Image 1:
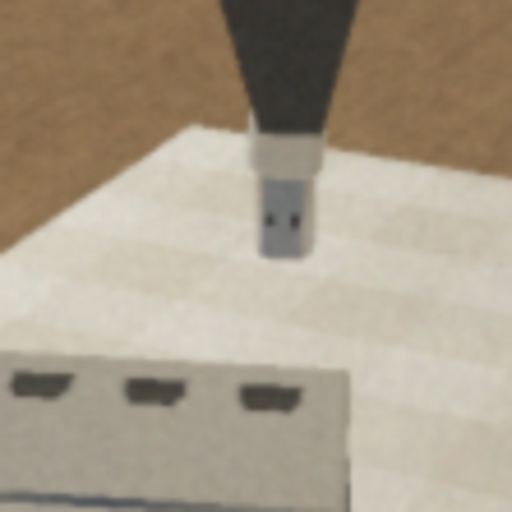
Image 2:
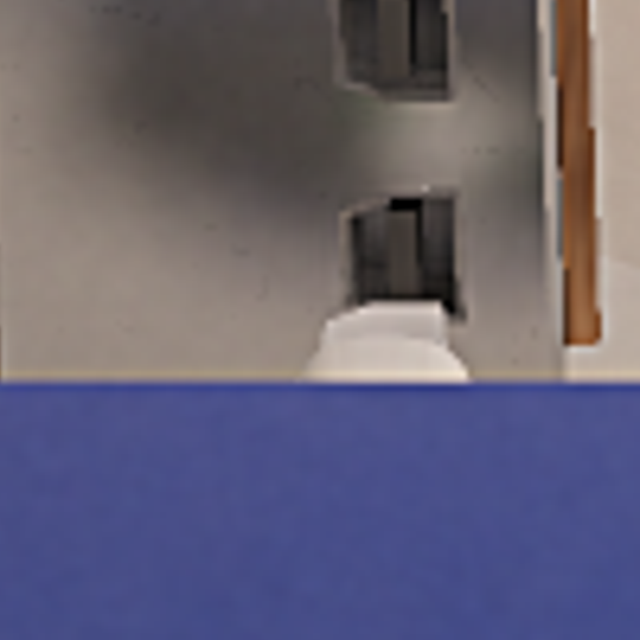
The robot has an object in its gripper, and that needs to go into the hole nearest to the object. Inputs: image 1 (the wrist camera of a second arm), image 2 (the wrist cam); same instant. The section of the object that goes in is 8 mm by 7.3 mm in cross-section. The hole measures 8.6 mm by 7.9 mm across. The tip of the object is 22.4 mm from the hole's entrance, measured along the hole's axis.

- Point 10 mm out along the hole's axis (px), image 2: (394, 291)
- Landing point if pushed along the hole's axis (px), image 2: (402, 277)
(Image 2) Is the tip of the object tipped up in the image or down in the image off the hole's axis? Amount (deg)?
1° down
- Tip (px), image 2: (384, 366)
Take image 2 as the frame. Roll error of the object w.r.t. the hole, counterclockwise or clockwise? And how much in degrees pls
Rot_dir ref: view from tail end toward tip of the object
2° clockwise
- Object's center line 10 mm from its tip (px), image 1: (285, 182)
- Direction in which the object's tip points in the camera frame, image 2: [0.00, 0.00, 1.00]
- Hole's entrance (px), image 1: (269, 398)
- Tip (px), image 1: (284, 252)
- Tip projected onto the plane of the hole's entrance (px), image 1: (280, 399)
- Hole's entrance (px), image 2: (401, 257)
